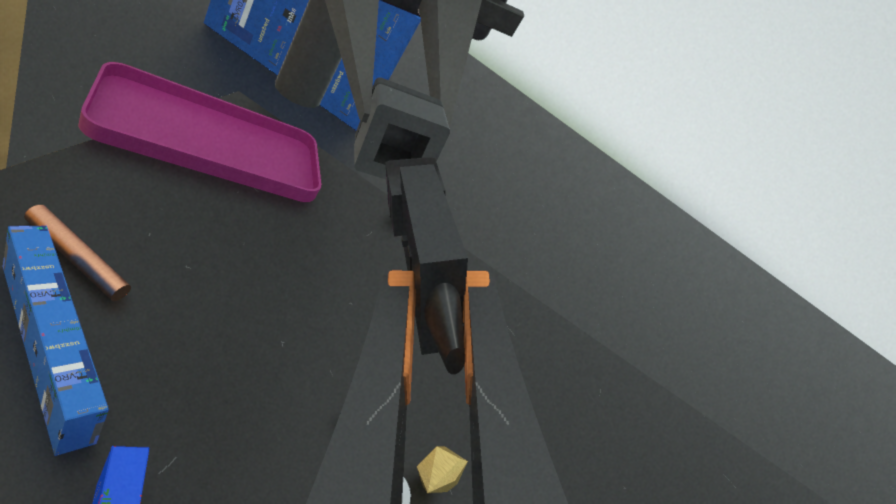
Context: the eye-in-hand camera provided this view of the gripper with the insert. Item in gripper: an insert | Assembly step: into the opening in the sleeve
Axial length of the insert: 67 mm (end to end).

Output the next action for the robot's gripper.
Swing the insert's rear end 3° left and 4° closer to the camera, pivoting on its tip. Twist it 23° clockwise, as seen from its rear end. Move the insert 1.4 mm left and 5.5 mm farther from the camera. Then slide it straight in.

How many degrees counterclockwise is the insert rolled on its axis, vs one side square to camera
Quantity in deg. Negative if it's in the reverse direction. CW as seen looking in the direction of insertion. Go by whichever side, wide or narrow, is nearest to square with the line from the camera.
-10

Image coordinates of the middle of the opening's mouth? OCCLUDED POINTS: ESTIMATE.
[401, 149]

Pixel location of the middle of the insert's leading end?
[409, 175]

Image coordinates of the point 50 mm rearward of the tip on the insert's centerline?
[440, 300]

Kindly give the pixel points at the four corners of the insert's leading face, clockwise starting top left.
[389, 160], [428, 157], [428, 189], [391, 192]

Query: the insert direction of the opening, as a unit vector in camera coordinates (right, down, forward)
[-0.13, -0.63, 0.76]

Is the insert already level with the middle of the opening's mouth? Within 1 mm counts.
No

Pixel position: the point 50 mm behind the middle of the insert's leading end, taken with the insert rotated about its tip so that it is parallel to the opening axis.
[425, 292]

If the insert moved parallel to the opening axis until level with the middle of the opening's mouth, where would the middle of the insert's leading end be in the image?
[403, 134]
